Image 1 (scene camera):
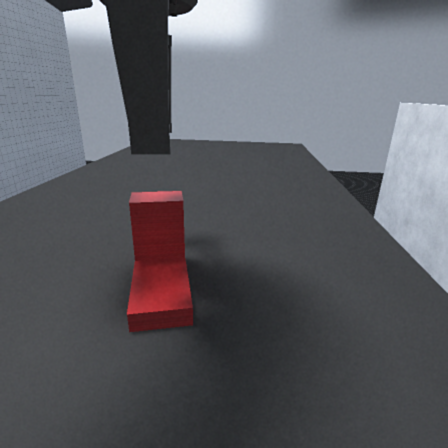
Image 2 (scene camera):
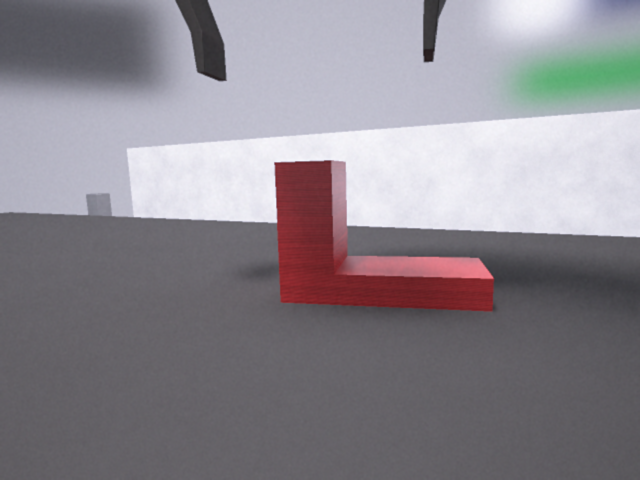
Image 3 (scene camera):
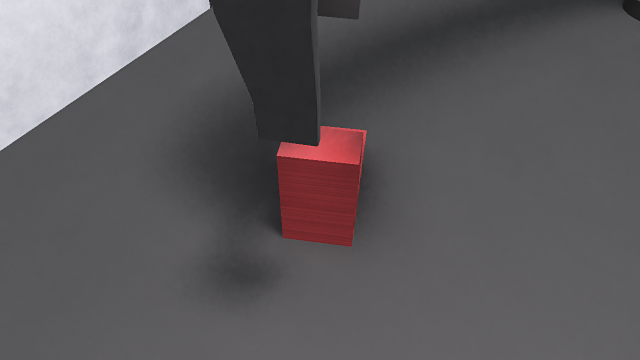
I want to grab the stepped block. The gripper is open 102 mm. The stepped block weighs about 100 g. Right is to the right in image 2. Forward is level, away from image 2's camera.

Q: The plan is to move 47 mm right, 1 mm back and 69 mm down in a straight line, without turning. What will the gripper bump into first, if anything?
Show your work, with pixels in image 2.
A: Path of the gripper's tip: (313, 67) to (410, 209)
Height above the table: 110 mm to 40 mm
After 67 mm, a finger hits the stepped block at (299, 184).
Answer: The stepped block
